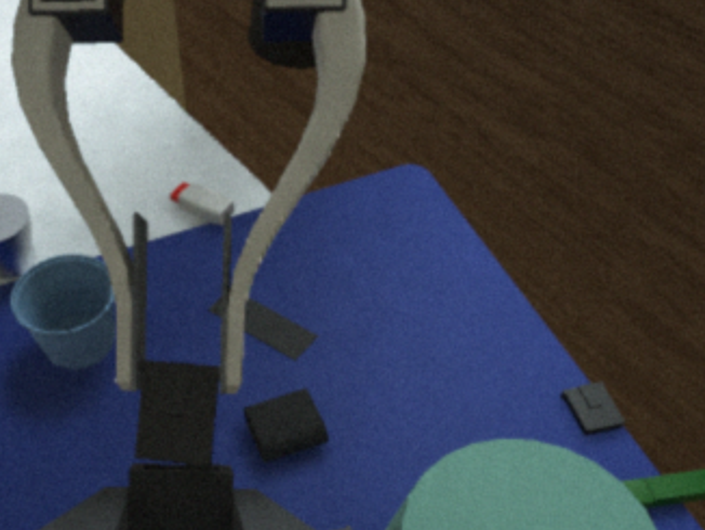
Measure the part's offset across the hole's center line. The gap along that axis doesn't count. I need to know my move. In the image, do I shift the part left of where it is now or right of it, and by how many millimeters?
Right of it, 1.9 mm
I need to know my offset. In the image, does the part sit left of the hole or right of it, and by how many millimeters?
Left of it, 1.9 mm
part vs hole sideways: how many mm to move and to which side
1.9 mm, right
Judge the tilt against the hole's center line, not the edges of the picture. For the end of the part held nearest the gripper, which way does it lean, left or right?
right
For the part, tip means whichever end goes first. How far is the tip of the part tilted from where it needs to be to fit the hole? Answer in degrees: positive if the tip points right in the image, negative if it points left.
-4°
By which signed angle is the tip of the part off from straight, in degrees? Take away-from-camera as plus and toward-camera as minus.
-10°
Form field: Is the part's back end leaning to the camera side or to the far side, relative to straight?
The back end leans 10° to the far side.
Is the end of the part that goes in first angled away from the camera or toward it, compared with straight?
toward
